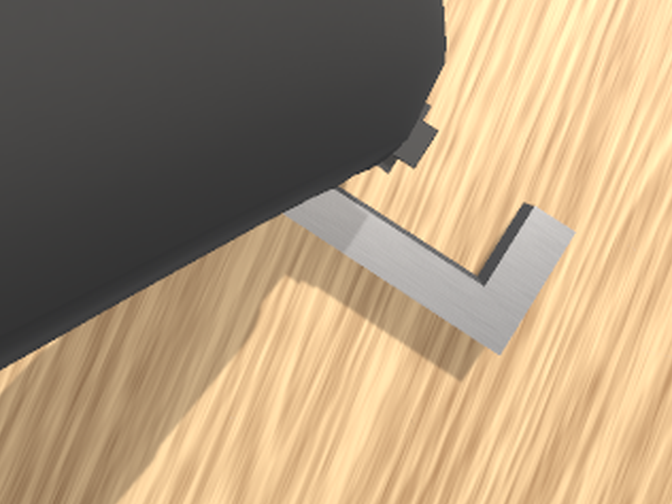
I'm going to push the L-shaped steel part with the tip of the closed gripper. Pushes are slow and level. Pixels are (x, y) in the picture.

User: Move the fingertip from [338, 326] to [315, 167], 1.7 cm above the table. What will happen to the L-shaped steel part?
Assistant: It slides, and turns clockwise by about 20° (seen from above).
